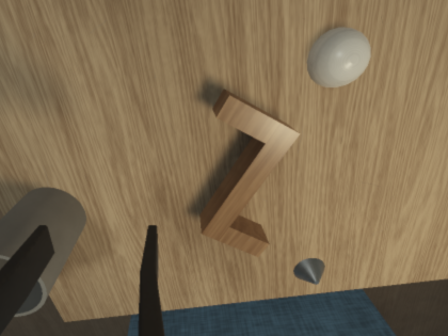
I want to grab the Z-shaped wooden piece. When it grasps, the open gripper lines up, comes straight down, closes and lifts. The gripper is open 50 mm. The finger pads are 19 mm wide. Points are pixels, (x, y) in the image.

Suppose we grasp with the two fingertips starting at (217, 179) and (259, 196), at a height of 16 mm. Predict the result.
It's held firmly, and lifts cleanly.
